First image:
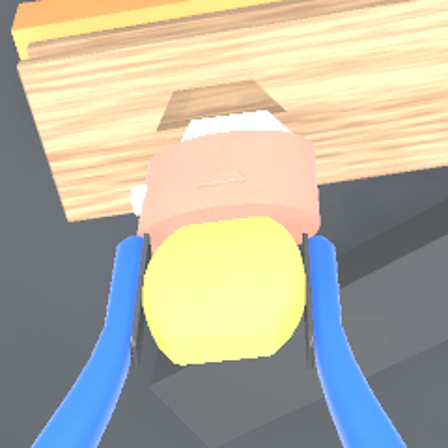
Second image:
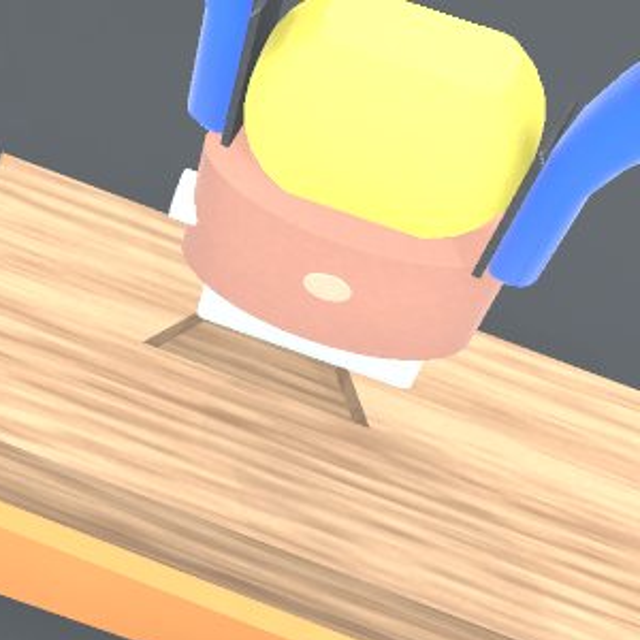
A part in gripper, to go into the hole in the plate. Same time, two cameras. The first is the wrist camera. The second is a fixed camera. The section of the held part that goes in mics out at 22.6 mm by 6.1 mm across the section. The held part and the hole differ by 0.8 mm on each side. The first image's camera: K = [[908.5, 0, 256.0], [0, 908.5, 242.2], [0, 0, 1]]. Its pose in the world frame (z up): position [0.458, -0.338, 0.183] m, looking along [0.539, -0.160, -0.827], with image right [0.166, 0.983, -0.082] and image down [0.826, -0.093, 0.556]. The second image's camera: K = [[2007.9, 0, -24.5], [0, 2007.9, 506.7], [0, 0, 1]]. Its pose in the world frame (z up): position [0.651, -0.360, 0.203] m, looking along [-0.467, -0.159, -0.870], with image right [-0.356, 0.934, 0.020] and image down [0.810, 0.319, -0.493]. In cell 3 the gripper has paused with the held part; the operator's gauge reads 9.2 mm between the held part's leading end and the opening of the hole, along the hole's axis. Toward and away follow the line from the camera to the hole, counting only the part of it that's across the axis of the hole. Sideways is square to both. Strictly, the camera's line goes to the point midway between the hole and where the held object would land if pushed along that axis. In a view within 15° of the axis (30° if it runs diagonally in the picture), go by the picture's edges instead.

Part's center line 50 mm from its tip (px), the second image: (415, 55)
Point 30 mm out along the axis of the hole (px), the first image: (211, 181)
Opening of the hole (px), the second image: (266, 357)
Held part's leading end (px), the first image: (232, 128)
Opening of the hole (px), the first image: (216, 103)
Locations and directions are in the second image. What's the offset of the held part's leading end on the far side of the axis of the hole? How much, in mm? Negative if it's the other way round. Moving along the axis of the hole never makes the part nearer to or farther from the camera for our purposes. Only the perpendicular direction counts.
-1
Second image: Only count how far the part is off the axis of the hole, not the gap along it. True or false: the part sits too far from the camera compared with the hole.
False
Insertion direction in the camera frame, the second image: [-0.10, 0.46, 0.88]
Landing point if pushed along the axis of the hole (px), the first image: (232, 107)
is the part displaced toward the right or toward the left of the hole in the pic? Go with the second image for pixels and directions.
toward the right
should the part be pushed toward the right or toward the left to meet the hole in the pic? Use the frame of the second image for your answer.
toward the left
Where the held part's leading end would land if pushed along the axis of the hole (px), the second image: (288, 375)
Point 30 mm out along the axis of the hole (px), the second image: (340, 187)
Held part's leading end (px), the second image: (310, 329)
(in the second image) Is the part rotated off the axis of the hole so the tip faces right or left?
Right
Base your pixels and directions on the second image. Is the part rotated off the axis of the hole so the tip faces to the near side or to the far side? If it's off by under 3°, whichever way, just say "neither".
Far side
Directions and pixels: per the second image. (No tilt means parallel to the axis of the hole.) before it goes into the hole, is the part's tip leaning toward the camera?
no
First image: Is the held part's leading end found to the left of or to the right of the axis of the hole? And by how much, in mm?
Right, 3 mm
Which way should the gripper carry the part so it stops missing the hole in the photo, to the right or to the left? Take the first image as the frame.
It should carry it to the left.
